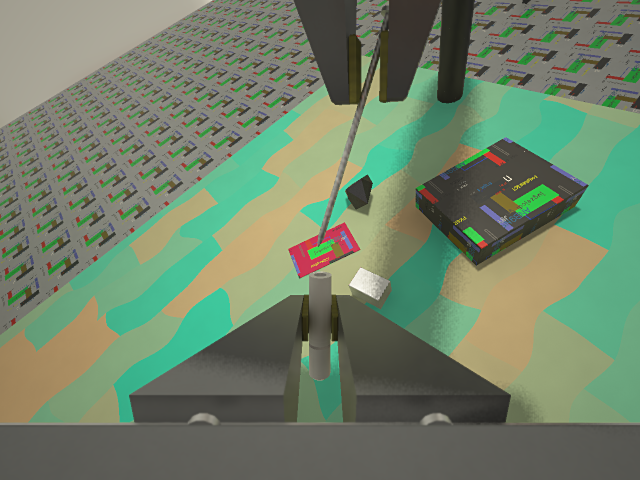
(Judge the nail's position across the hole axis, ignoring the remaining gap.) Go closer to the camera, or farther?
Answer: Farther.

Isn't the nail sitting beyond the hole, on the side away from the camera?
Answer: No

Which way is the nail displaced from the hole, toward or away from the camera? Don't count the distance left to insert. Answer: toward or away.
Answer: toward

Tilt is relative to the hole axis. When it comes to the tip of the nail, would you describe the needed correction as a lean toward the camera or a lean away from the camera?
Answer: Toward

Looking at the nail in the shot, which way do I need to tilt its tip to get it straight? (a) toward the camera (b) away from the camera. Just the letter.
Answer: a

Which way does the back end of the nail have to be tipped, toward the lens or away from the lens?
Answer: Away from the lens

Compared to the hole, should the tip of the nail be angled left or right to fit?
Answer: Right.

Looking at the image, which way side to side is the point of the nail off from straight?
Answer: Left

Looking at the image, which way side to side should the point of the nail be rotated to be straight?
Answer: Right

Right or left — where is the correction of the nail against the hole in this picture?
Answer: Right
